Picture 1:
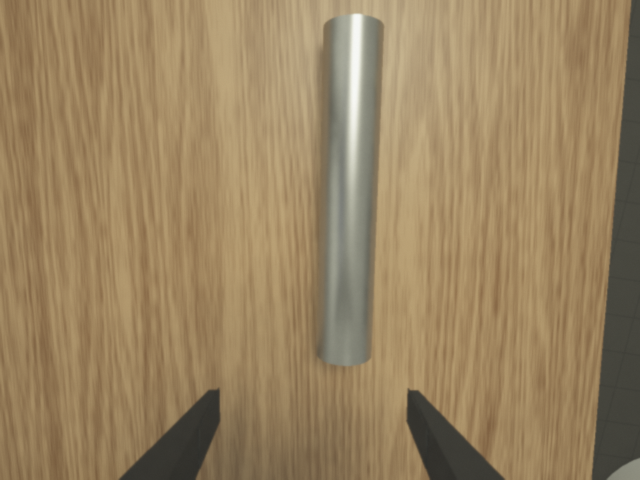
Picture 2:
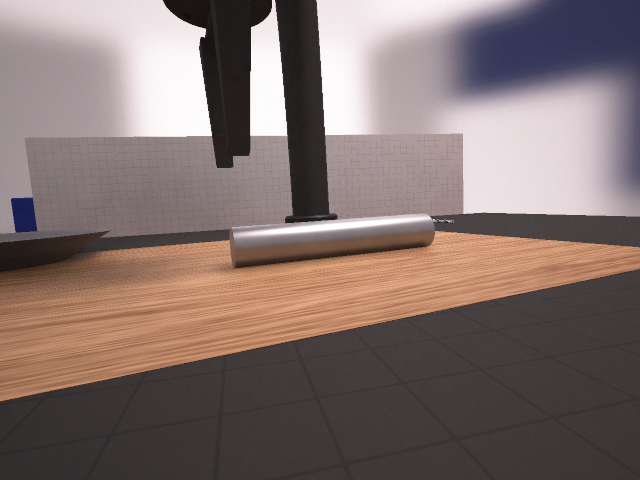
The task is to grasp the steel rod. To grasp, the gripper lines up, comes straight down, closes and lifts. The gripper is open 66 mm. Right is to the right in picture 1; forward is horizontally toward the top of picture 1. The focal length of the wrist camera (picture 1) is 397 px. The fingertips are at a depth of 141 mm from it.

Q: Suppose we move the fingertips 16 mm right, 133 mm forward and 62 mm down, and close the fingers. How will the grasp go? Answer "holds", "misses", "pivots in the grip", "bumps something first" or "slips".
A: pivots in the grip
